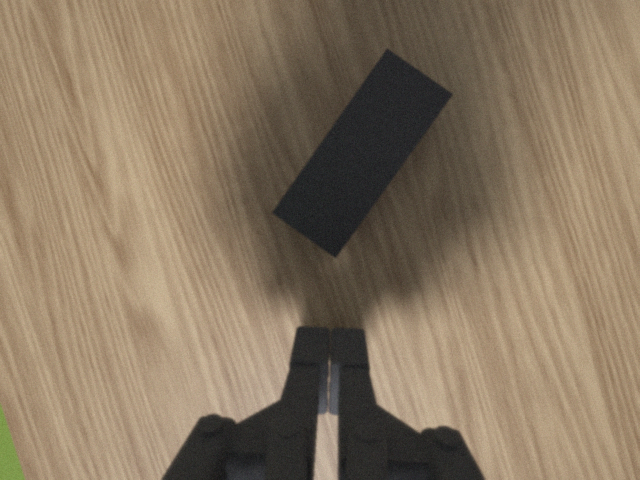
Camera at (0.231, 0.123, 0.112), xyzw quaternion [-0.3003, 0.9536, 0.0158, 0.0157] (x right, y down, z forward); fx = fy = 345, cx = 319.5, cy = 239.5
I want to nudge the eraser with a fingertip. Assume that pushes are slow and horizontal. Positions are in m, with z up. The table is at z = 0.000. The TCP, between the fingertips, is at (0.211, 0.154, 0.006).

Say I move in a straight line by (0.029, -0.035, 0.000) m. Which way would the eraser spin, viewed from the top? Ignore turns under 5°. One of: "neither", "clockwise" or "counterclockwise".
clockwise

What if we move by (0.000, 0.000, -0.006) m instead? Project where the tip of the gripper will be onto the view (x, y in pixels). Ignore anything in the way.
(330, 344)

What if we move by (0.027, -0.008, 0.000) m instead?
(271, 279)

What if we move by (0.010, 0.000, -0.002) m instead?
(304, 331)

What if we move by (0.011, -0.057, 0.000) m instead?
(407, 179)
